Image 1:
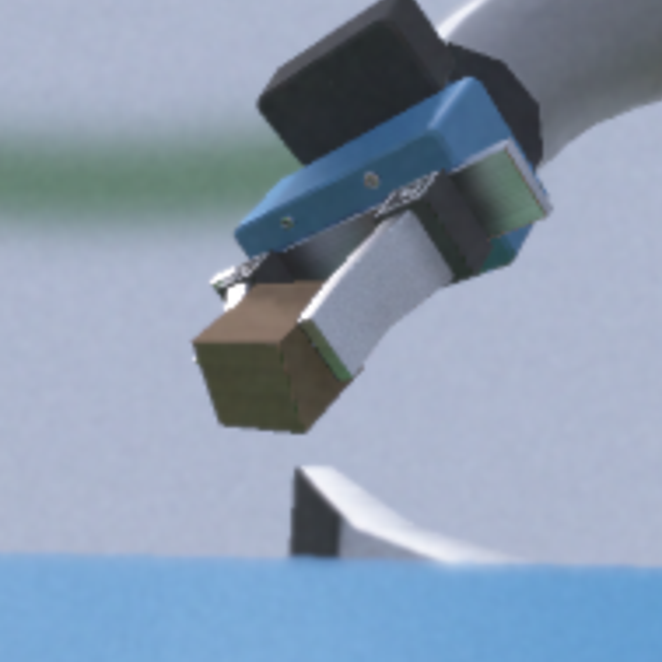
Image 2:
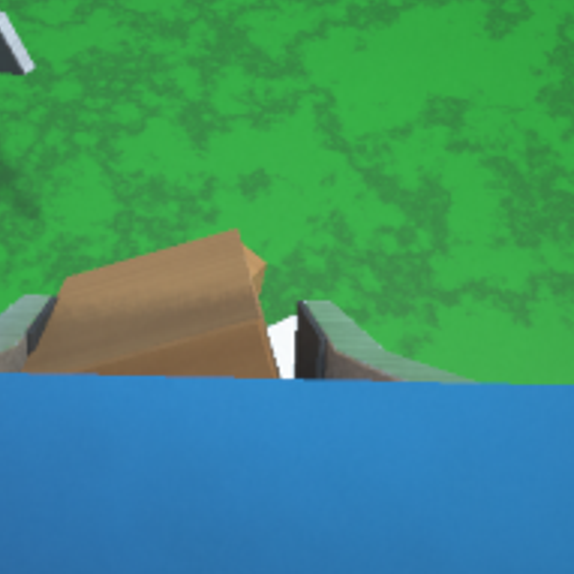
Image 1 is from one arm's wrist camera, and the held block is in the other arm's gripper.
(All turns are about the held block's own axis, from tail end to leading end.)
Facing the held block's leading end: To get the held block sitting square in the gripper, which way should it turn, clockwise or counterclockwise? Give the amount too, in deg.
Counterclockwise, 18.1 degrees

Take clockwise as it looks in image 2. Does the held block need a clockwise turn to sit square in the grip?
Yes

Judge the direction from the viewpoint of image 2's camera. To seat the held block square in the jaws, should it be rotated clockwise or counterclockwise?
Clockwise

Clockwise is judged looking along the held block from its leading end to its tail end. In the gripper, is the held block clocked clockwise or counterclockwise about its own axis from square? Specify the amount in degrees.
Clockwise, 18.1 degrees
